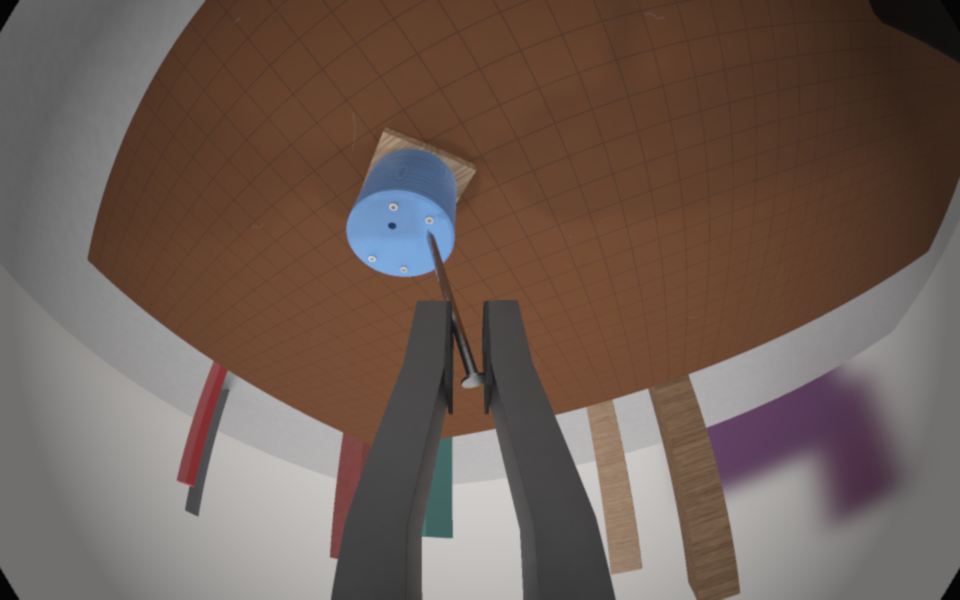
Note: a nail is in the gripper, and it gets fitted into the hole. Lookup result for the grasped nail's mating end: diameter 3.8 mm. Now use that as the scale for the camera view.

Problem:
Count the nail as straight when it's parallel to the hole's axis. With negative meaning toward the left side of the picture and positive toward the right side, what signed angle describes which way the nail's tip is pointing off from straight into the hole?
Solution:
-15.4°
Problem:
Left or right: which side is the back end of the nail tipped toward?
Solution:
Right
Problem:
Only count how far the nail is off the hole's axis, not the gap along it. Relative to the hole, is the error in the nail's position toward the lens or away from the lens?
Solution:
Toward the lens
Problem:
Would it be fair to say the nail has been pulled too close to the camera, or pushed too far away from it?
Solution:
pulled
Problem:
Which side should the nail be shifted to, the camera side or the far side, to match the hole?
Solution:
The far side, 9.6 mm.
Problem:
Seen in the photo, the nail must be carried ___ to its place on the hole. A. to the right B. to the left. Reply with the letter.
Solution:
B
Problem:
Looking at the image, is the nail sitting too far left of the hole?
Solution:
No
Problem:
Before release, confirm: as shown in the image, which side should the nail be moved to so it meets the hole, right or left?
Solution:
Left
